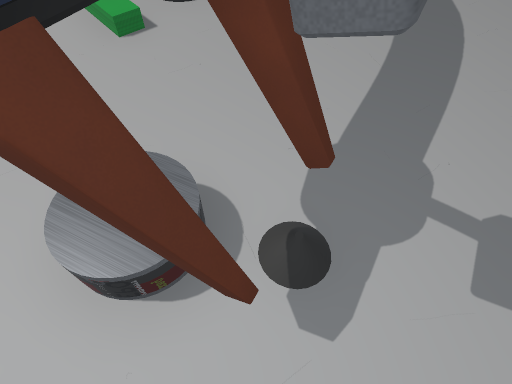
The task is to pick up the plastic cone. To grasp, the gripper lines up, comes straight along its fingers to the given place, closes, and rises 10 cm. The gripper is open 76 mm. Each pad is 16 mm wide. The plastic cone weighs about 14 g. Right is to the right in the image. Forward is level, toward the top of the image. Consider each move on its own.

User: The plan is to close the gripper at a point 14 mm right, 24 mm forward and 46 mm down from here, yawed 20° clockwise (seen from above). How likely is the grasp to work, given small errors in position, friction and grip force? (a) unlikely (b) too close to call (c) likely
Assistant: a

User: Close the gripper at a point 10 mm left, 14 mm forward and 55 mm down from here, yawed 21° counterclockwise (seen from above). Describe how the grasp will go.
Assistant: A finger hits the table on the way in.

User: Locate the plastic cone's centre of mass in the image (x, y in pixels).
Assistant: (295, 248)

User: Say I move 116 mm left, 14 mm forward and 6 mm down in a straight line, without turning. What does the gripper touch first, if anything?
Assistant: Nothing
